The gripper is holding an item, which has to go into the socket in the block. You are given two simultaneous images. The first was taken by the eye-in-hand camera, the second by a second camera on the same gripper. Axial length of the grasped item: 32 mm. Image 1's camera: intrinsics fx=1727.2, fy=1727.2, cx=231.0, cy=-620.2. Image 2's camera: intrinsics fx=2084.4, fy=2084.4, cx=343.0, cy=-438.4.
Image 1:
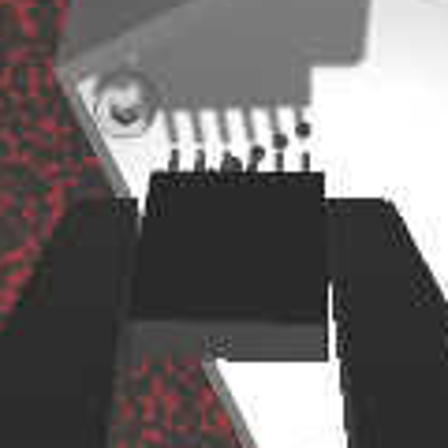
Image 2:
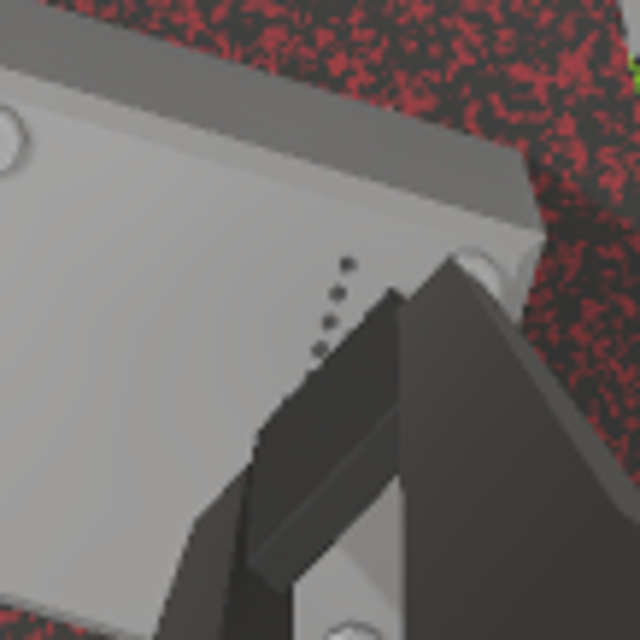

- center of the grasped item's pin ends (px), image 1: (240, 155)
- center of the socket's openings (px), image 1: (245, 159)
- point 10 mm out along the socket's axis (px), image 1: (246, 208)
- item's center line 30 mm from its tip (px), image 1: (227, 329)
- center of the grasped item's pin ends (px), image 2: (338, 346)
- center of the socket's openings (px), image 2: (325, 337)
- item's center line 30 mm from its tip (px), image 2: (343, 489)
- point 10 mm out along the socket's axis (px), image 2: (324, 383)
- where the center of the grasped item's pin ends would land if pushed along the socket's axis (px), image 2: (338, 340)
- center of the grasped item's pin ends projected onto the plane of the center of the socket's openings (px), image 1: (240, 148)

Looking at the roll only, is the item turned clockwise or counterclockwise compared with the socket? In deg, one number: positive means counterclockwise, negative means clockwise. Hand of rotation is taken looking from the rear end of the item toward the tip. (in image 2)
-26.8

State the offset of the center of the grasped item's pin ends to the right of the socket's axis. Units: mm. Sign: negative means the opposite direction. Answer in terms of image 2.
1

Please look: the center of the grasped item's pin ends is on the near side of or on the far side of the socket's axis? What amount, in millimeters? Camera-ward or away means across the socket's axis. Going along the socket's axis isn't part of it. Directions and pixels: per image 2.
0 mm

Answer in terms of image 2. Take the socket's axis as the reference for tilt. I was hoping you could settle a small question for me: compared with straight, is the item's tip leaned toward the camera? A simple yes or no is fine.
No

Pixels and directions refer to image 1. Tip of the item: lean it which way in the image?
Left
